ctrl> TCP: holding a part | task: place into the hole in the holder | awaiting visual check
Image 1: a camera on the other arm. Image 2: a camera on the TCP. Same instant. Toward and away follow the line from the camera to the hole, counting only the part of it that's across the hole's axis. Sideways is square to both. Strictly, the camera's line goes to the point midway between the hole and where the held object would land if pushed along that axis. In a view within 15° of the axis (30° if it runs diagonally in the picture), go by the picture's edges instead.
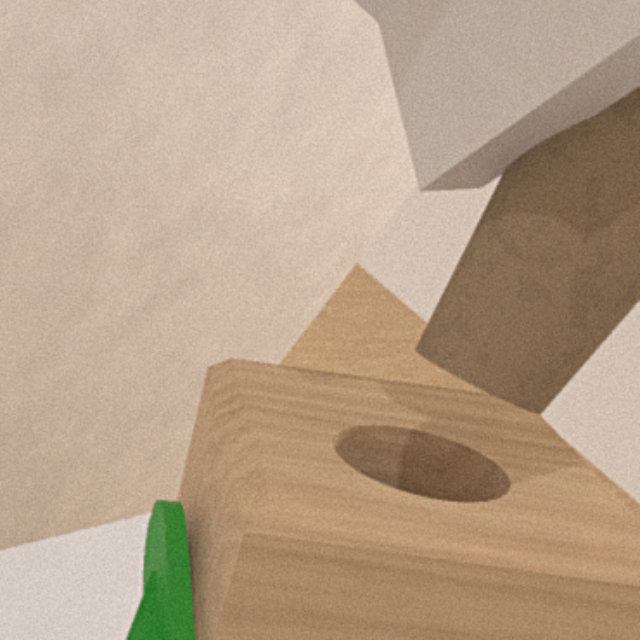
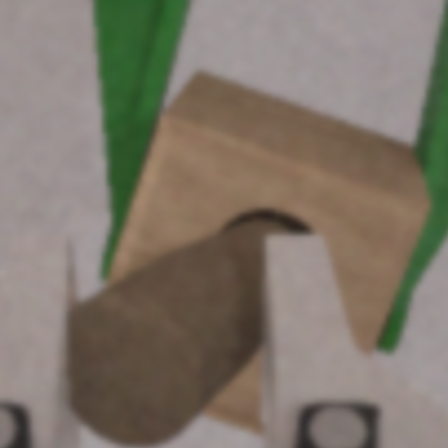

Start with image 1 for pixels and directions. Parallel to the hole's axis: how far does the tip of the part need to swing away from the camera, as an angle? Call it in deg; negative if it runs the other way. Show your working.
If it were straight, the part would be seen about 74° from end-on
It's seen about 86° from end-on
Its tail end leans 86 - 74 = 12° away from the camera, so its tip points toward the camera
Answer: +12
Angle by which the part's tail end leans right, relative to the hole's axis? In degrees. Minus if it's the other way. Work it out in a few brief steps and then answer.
Tip at [476, 380]
10 mm back along its center line: [558, 258]
If it were straight, that would be at [529, 251]
The difference has a component of 31.1 px right
At about 14.55 px/mm, that's 31.1 / 14.55 = 2.1 mm
Its tail end leans asin(2.1 / 10) = 12° that way, so its tip points left
Answer: +12
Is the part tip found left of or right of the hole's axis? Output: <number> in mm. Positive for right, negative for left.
+1.8
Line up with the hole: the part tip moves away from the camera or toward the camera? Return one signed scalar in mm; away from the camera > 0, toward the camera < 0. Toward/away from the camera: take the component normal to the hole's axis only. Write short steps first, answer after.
Image 1: tip at [476, 380], hole at [420, 461]
Image 2: tip at [262, 265], hole at [266, 267]
Let g be the gap along the axis, d the offset away from image 1's camera, and s the offset to the right in image 1
s ≈ 1.8 mm
In image 1 it looks 7.1 mm out along the axis: 0.94 g + 0.35 d = 7.1
In image 2 it looks -0.1 mm out along the axis: 0.3 g + 0.82 d - 0.49 s = -0.1
Solving: g = 8.3 mm, d = -2.1 mm
Answer: +2.1
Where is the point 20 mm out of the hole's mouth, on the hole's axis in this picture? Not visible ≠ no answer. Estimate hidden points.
[513, 219]
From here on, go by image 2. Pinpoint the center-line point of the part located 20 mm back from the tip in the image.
[195, 317]
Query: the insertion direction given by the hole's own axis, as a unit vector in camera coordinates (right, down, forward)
[0.11, -0.24, 0.97]
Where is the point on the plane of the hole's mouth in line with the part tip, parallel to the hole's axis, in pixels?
[266, 245]
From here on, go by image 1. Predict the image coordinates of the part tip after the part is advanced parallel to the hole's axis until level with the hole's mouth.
[438, 475]
